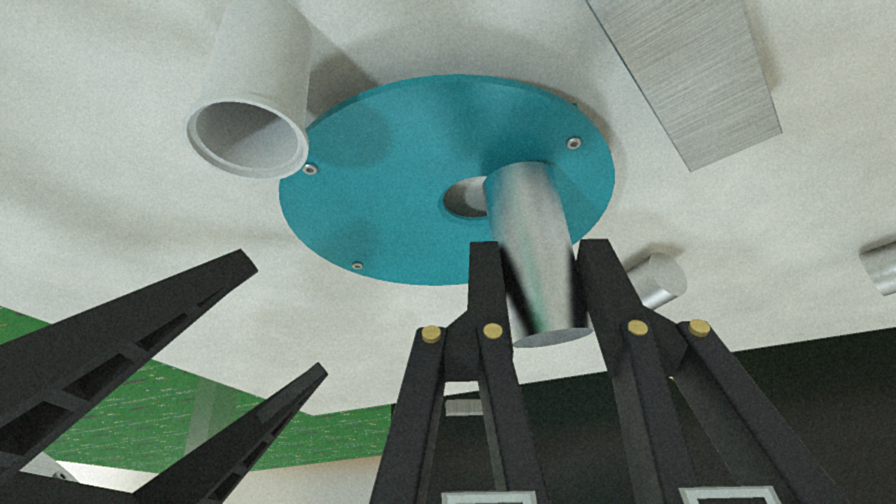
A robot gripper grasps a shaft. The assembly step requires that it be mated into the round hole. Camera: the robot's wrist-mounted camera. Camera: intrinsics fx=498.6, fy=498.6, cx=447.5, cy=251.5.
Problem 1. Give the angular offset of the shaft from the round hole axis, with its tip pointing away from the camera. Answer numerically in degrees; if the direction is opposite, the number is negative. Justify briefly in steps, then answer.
If it were straight, the shaft would be seen about 52° from end-on
It's seen about 62° from end-on
Its rear end leans 62 - 52 = 10° away from the camera, so its tip points towards the camera
So: -10
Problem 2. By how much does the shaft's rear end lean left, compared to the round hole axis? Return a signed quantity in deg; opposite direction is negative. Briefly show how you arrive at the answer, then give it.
Tip at (517, 181)
50 mm back along its center line: (549, 325)
If it were straight, that would be at (539, 317)
The difference has a component of 9.6 px right
At about 3.44 px/mm, that's 9.6 / 3.44 = 2.8 mm
Its rear end leans asin(2.8 / 50) = 3° that way, so its tip points left
So: -3
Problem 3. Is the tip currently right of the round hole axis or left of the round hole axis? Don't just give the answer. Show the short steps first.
Tip at (517, 181), round hole at (479, 203)
Gap along the axis ≈ 4.5 mm
Pushed straight in, it lands at (515, 170)
Its miss has a component of 40.6 px right
Scale that way ≈ 2.81 px/mm
Offset = 40.6 / 2.81 = 14.4 mm
So: Right
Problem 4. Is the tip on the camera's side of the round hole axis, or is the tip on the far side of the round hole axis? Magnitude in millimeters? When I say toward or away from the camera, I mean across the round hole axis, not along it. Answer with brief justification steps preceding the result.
Tip at (517, 181), round hole at (479, 203)
Gap along the axis ≈ 4.5 mm
Pushed straight in, it lands at (515, 170)
Its miss has a component of 26.5 px towards the camera
Scale that way ≈ 1.71 px/mm
Offset = 26.5 / 1.71 = 15.5 mm
So: Camera's side, 15.5 mm
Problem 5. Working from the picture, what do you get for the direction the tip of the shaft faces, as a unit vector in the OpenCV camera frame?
[-0.14, -0.92, 0.37]
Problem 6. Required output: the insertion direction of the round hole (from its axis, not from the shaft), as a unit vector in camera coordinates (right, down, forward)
[-0.06, -0.86, 0.51]
